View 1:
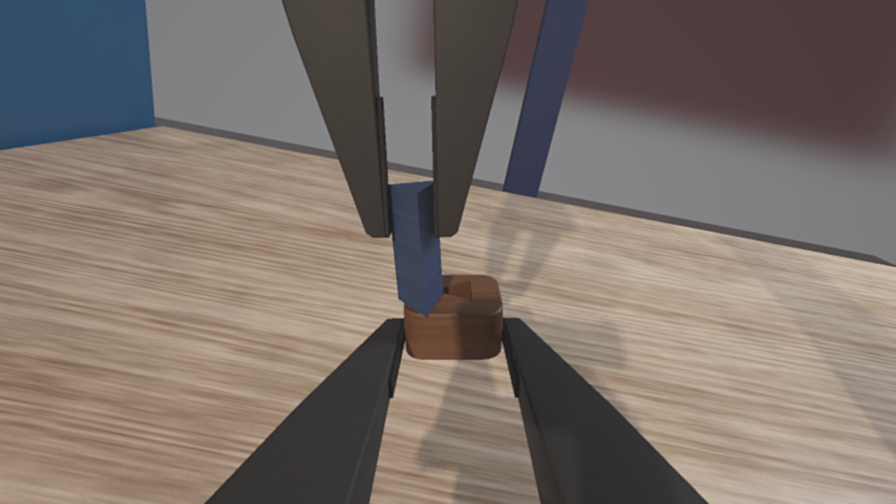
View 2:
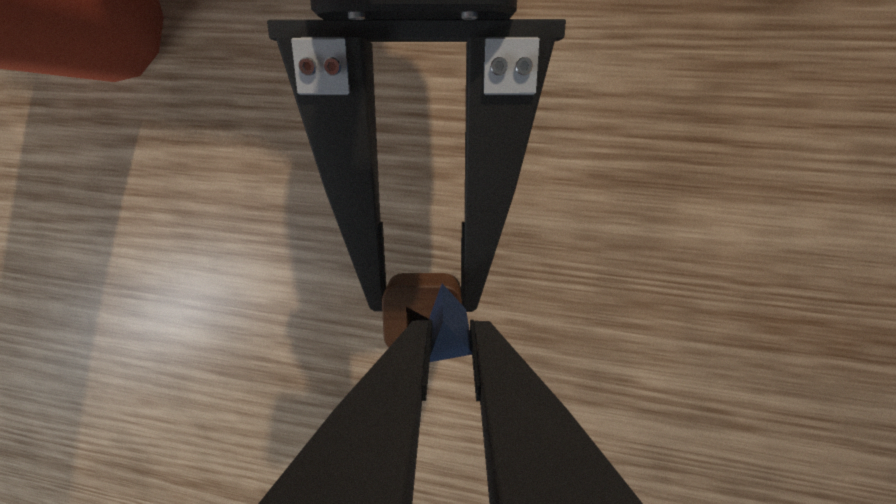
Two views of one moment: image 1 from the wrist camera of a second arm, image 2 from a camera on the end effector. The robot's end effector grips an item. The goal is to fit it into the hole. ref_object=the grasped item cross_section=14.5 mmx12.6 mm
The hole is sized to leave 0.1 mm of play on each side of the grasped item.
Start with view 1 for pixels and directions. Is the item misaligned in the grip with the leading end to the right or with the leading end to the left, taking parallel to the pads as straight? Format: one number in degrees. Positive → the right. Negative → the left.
2
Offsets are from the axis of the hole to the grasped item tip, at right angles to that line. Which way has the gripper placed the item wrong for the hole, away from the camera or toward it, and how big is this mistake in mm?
Toward the camera, 8.8 mm.
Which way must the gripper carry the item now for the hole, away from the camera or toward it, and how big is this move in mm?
Away from the camera, 8.8 mm.
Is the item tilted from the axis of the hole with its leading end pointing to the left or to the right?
right
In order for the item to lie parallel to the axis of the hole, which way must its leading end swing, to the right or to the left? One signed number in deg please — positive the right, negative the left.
-2
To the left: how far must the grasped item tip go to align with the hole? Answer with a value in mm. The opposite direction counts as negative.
-11.6
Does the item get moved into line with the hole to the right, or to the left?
right
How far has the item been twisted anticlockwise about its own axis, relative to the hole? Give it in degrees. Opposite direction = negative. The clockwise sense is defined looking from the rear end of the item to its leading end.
-19
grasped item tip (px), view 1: [422, 302]
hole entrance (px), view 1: [458, 290]
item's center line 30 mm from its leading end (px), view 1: [415, 211]
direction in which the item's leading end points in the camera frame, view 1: [0.04, 0.92, 0.40]
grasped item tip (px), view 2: [445, 302]
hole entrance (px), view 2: [417, 324]
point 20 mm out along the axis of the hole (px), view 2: [413, 348]
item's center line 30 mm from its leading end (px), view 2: [447, 336]
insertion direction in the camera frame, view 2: [0.01, -0.26, 0.96]
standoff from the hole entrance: 0.3 mm
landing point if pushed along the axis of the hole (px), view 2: [446, 302]
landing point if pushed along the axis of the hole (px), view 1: [422, 303]
